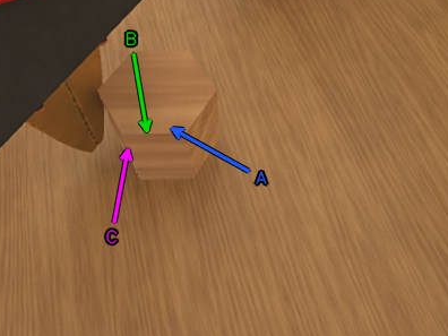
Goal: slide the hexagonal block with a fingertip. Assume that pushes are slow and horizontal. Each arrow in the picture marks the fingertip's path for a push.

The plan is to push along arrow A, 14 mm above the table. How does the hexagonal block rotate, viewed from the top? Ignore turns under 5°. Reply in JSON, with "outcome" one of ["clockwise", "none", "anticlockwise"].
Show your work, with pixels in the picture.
The push goes from (248, 170) to (172, 129).
In the picture, it goes mostly left.
The center of mass is at (163, 117). Projected to the push's height, it's at (165, 124).
The push's line passes through the center of mass.
Pushing left, through the center of mass, slides it with almost no turn.
Answer: {"outcome": "none"}
